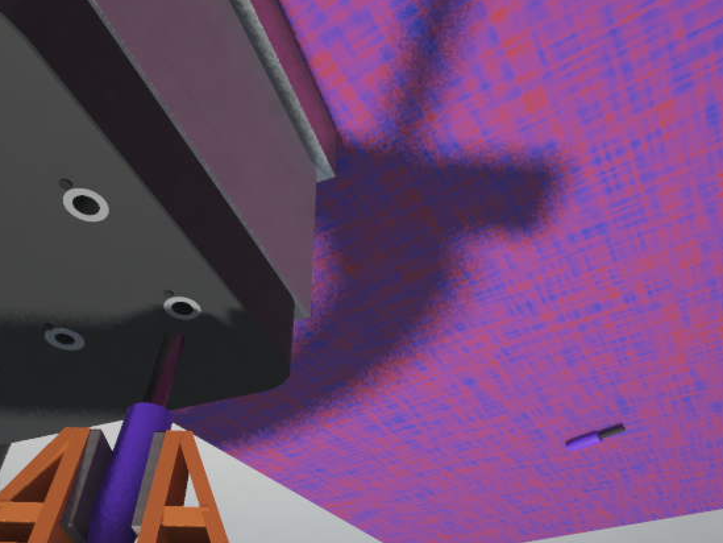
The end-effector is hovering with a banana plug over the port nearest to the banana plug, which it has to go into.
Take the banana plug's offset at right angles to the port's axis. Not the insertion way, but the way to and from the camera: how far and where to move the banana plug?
1 mm farther from the camera

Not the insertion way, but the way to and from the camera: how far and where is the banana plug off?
1 mm too close to the camera

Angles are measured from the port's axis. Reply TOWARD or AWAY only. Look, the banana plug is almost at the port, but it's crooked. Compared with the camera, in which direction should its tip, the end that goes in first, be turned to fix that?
TOWARD

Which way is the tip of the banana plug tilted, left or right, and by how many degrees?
Right, 3 degrees

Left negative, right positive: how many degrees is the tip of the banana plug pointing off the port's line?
3°
